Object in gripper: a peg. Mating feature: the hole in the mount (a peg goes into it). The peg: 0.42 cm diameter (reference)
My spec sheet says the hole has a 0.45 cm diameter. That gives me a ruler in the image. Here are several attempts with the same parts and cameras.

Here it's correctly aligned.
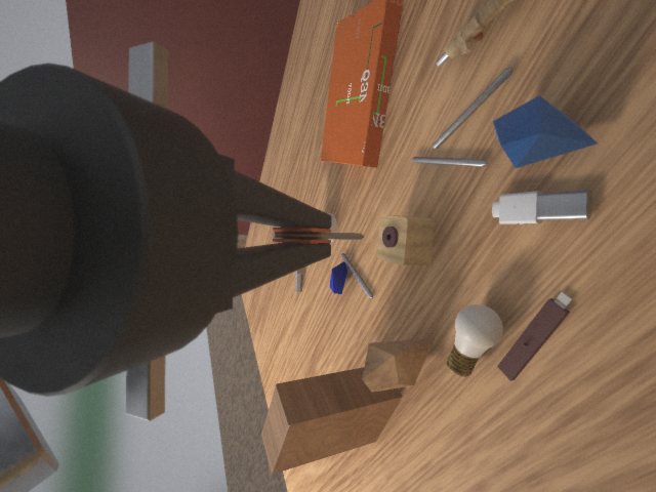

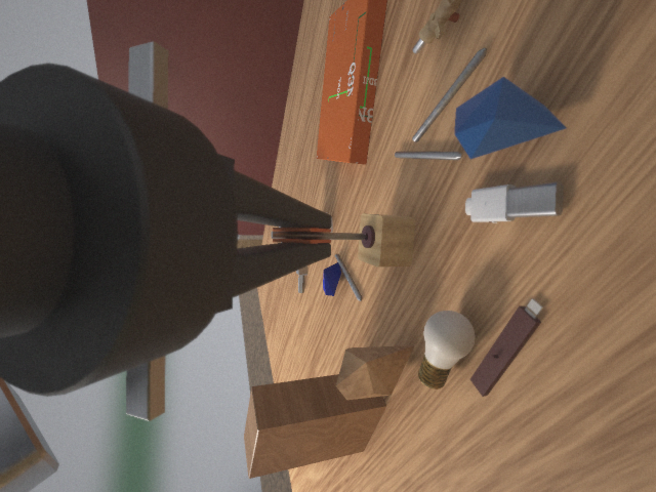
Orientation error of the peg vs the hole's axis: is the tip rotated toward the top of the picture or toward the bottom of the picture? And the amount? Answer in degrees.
0°
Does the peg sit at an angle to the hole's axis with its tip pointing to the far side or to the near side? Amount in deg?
0°
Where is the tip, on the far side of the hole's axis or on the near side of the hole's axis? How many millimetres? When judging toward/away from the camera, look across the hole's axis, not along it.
0 mm
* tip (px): (366, 236)
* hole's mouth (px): (366, 236)
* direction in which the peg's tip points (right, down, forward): [0.93, 0.01, 0.36]

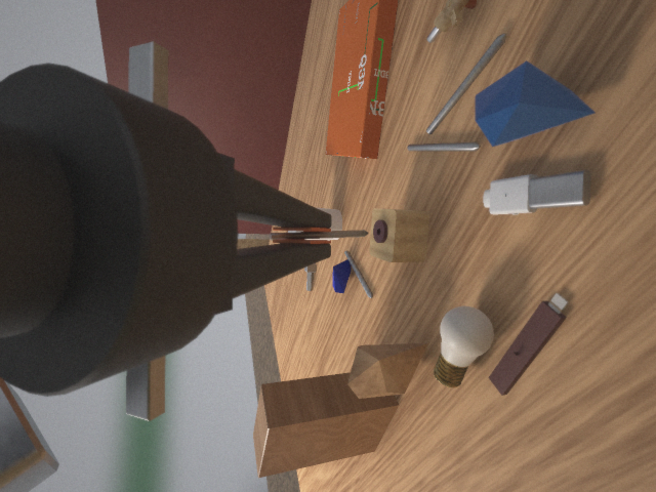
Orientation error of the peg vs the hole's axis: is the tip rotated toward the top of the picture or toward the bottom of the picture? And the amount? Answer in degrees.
up, 3°
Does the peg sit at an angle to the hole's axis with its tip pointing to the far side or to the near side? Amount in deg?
near side, 5°
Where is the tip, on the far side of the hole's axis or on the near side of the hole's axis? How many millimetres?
far side, 4 mm
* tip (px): (367, 233)
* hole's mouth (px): (378, 231)
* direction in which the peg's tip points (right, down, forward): [0.96, -0.04, 0.27]

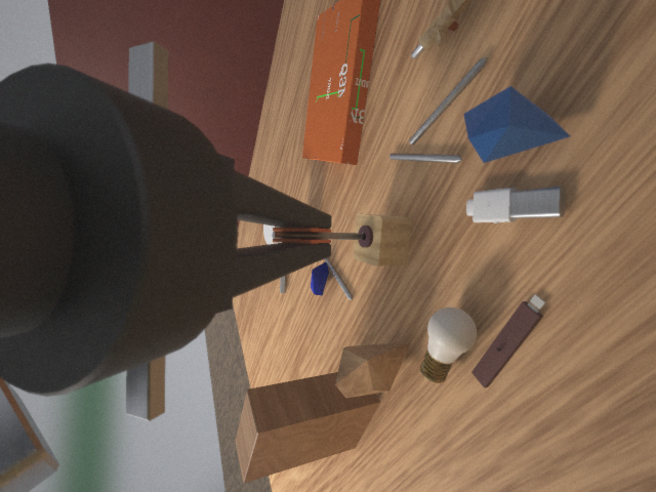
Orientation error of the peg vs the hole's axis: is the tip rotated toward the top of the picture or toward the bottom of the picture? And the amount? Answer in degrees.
0°
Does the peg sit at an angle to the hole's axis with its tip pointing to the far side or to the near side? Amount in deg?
0°
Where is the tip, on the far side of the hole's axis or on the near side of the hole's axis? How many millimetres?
0 mm
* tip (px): (363, 236)
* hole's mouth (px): (363, 236)
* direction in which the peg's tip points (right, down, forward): [0.89, 0.01, 0.46]

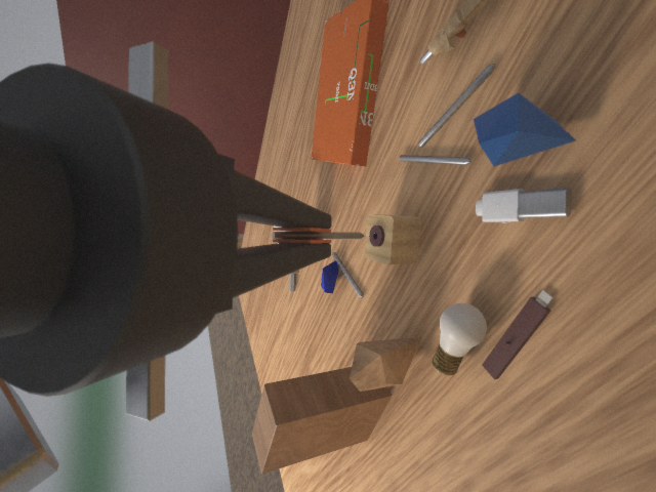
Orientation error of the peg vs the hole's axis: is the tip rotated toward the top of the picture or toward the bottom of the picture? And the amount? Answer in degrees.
0°
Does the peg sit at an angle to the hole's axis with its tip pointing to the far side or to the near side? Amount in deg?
0°
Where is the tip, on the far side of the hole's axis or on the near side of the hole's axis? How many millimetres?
near side, 4 mm
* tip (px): (363, 235)
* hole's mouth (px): (375, 236)
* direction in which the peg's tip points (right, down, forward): [0.89, 0.00, 0.46]

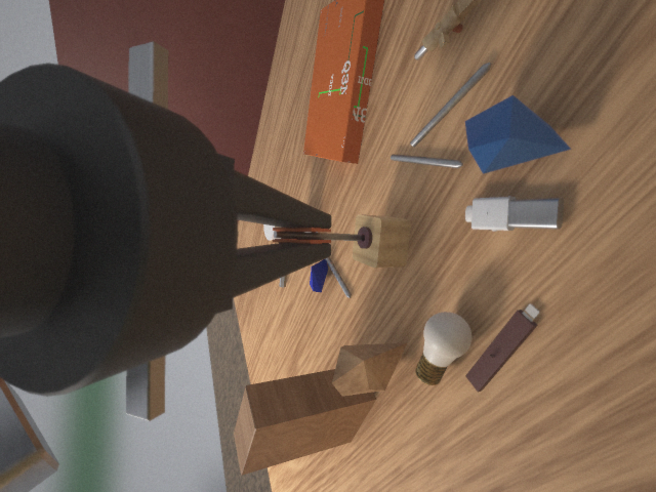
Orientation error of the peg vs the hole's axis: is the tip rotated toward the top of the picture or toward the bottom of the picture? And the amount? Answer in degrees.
down, 1°
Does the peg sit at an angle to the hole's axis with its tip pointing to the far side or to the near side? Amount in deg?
far side, 4°
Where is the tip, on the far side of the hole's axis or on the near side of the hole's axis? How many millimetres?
far side, 1 mm
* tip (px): (361, 237)
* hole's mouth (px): (362, 237)
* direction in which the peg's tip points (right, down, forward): [0.85, 0.03, 0.52]

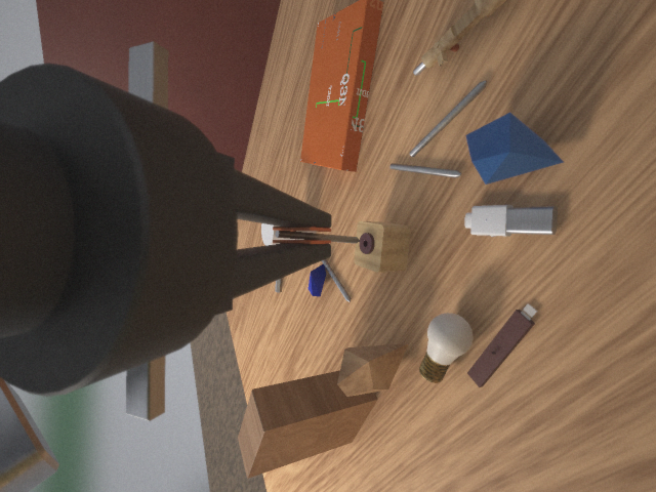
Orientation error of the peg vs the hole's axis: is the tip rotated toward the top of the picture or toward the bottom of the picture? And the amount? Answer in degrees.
down, 3°
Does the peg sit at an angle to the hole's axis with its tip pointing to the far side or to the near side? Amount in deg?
far side, 6°
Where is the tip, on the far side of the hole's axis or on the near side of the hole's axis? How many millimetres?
near side, 3 mm
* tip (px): (359, 240)
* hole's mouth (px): (365, 243)
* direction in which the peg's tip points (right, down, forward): [0.81, 0.06, 0.59]

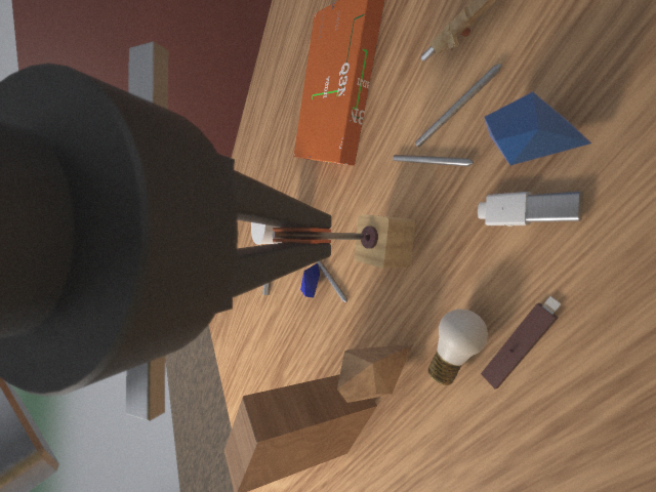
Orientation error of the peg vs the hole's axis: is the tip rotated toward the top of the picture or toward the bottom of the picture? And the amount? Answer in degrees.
up, 2°
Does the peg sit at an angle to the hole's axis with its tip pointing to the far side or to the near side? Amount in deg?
near side, 6°
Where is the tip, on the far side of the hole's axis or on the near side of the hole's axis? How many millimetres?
far side, 4 mm
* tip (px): (363, 236)
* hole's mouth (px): (367, 237)
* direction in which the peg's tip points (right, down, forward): [0.89, 0.01, 0.46]
